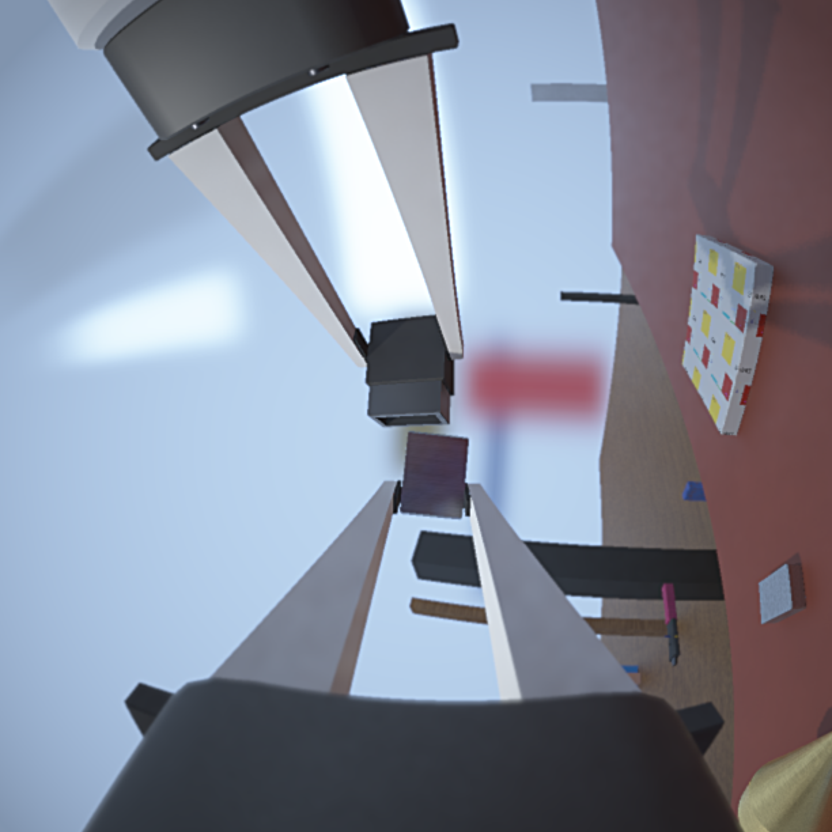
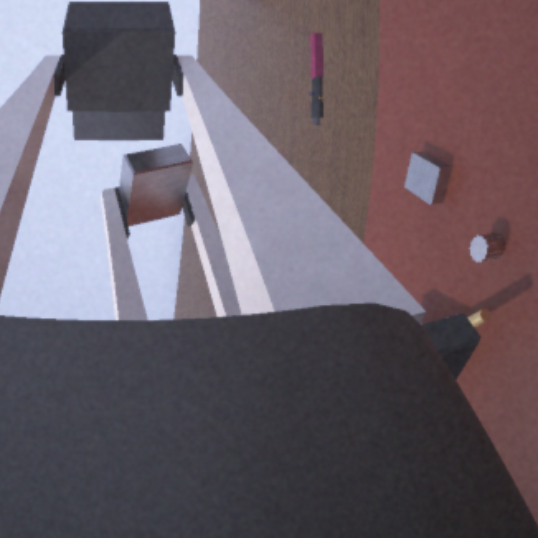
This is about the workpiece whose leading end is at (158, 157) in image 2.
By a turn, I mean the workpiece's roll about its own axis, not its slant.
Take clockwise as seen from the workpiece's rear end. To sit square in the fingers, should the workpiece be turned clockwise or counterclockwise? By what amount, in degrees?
Counterclockwise, 4.6°
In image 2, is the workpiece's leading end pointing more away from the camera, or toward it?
Toward
